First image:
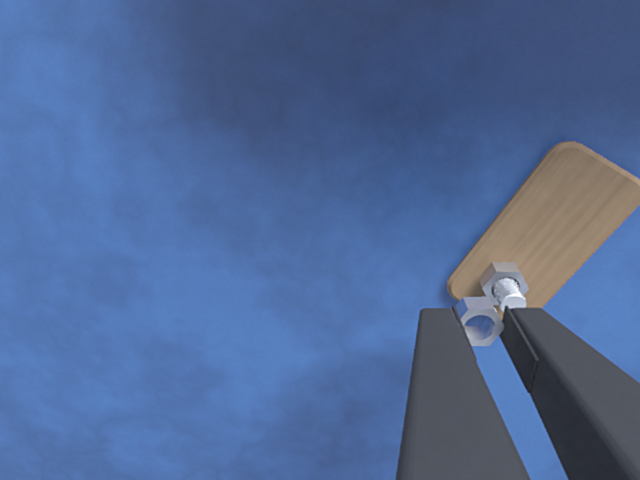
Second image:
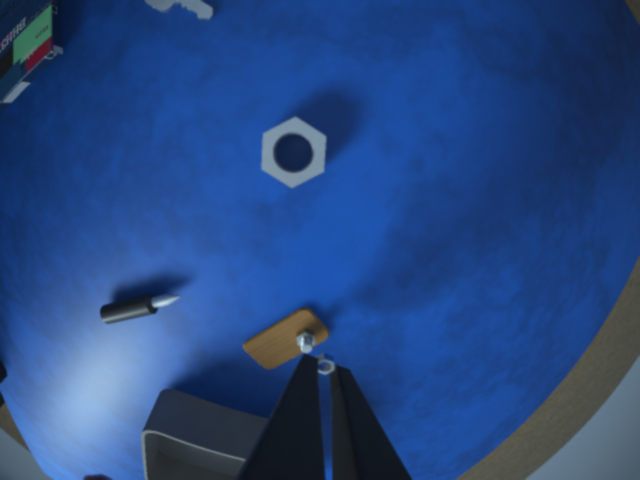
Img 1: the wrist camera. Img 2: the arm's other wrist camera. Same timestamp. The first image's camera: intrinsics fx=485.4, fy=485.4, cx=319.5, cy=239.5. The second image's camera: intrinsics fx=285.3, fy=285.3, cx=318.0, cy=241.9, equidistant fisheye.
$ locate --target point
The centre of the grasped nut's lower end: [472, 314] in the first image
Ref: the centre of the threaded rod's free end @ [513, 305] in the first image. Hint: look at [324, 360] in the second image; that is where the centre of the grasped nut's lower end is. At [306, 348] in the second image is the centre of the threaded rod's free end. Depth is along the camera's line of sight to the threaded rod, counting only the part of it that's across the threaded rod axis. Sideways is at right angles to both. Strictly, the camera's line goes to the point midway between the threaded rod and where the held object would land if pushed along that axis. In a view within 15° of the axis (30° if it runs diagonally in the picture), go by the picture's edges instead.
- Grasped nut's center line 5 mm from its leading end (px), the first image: [479, 327]
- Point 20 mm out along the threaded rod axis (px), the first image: [541, 364]
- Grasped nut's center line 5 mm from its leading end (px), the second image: [324, 366]
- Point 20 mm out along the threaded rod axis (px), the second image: [308, 375]
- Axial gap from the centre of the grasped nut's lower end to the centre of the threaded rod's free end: 4 mm
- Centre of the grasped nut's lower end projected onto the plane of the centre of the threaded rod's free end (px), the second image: [323, 354]
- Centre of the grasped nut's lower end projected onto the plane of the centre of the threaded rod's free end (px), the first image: [469, 302]

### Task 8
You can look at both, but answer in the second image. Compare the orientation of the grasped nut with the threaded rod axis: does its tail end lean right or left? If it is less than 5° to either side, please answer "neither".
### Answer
neither

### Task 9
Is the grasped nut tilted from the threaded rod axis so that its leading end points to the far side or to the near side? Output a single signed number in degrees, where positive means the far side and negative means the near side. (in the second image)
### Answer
1.2

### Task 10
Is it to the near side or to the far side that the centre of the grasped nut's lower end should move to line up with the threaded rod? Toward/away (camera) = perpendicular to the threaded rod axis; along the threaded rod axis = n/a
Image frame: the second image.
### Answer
Near side

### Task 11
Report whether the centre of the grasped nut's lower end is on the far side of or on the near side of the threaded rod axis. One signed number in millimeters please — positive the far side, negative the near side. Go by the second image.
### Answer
5
